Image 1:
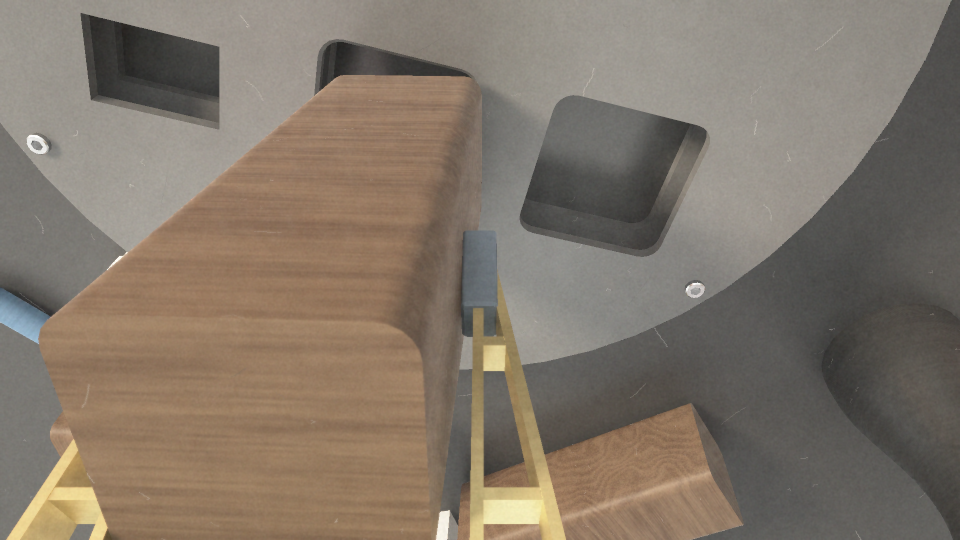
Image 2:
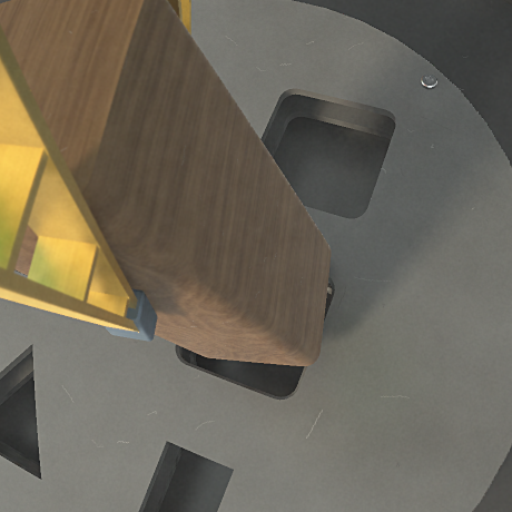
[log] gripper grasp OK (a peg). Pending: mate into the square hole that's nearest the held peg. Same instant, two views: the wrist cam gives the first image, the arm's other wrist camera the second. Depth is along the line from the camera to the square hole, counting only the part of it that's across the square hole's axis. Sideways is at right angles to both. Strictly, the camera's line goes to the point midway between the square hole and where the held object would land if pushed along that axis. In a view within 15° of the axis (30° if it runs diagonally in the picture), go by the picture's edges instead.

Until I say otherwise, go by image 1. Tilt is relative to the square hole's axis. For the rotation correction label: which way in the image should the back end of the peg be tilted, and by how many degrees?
Right, 3°
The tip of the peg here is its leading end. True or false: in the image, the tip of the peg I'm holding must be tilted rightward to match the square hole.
False
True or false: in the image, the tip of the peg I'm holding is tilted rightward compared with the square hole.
True
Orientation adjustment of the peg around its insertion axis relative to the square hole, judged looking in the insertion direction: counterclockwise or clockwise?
clockwise
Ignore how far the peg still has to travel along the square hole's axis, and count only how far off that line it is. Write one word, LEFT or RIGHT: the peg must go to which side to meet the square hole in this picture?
LEFT
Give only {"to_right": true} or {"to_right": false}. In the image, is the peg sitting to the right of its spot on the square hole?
{"to_right": true}
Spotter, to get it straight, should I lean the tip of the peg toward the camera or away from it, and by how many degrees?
Toward the camera, 7°
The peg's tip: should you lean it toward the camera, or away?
toward
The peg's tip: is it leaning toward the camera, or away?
away
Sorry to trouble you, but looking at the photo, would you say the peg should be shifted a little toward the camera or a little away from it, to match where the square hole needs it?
toward
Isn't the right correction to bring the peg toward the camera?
Yes
